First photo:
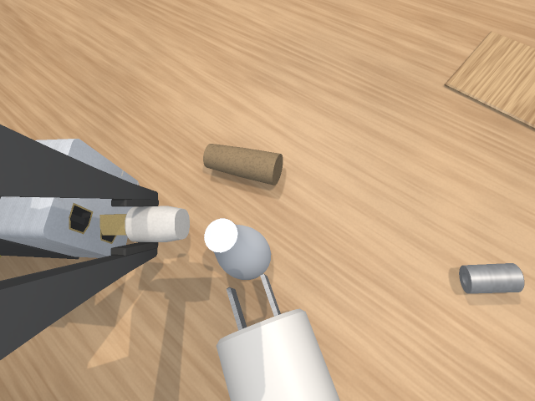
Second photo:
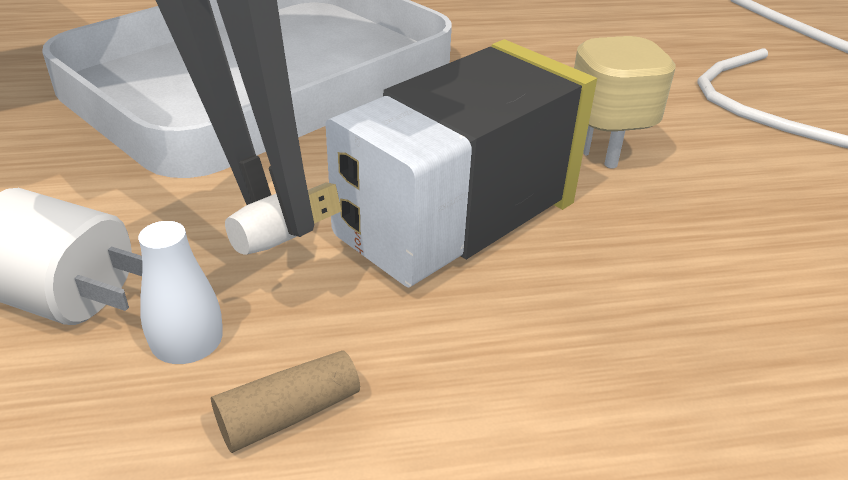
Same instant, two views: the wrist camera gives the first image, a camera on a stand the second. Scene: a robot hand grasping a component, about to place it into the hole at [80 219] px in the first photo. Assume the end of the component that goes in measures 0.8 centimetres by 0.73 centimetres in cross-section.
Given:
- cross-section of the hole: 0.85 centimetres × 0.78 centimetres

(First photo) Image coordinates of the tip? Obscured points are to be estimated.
[107, 224]

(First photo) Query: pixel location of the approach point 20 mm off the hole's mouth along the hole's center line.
[130, 220]

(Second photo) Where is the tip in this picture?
[331, 195]

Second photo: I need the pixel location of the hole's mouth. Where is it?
[348, 168]

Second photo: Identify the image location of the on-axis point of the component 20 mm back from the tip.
[271, 221]

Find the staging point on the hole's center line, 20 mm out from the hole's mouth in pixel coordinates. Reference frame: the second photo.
[289, 196]

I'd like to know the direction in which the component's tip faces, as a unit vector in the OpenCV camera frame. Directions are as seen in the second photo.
[0.71, -0.37, 0.61]

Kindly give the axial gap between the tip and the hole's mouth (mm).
6.6

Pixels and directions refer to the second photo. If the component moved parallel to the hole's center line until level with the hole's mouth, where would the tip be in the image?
[349, 187]

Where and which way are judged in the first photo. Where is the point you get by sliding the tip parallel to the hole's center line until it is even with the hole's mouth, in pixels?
[92, 223]

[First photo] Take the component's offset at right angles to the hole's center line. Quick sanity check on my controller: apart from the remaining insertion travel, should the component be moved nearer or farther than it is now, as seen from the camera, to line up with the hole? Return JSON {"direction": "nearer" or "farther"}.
{"direction": "nearer"}

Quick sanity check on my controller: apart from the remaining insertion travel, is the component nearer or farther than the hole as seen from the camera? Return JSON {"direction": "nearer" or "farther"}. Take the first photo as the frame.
{"direction": "farther"}

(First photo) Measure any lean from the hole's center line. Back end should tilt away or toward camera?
away

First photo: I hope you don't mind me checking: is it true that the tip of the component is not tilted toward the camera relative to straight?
Yes

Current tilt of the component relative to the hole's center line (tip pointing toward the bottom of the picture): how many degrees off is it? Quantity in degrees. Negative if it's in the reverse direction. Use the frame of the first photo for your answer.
1

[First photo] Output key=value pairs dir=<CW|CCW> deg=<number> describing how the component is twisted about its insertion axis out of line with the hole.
dir=CCW deg=20

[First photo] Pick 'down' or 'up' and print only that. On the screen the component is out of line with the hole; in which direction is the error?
down
